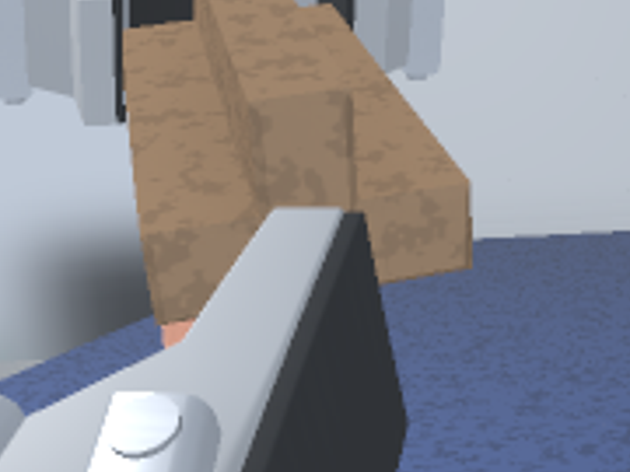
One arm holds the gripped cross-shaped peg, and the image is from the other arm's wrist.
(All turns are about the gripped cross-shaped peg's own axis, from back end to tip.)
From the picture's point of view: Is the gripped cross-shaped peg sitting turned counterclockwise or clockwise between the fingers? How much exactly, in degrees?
Counterclockwise, 5°
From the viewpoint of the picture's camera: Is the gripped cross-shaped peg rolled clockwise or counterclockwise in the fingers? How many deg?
Counterclockwise, 5°
